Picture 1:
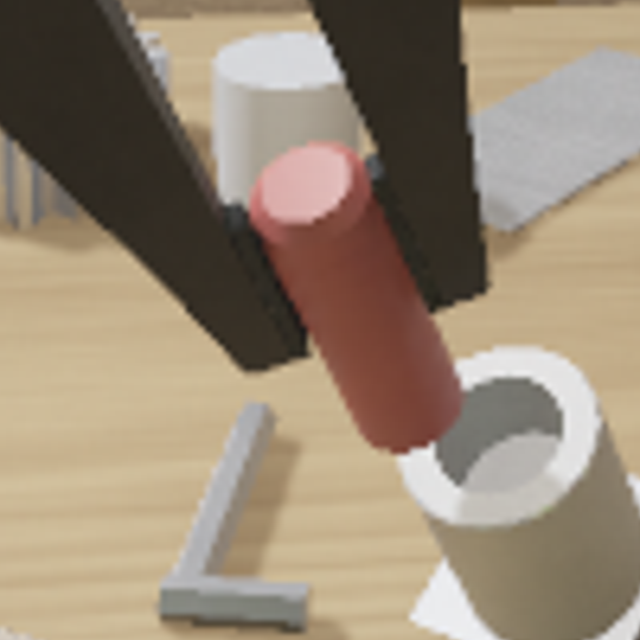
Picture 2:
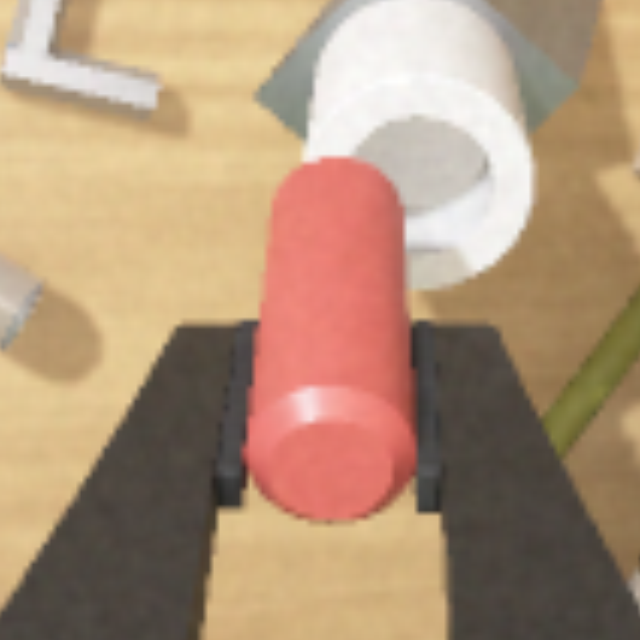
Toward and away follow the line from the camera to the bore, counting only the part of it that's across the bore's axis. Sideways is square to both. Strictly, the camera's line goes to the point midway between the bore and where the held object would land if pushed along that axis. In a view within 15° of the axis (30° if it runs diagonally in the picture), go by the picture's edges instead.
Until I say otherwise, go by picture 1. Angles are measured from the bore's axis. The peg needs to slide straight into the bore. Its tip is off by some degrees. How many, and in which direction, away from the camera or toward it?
3 degrees, away from the camera.
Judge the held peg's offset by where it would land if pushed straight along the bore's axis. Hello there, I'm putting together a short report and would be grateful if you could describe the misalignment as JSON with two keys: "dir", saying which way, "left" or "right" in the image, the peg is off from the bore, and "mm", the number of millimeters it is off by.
{"dir": "left", "mm": 8.6}
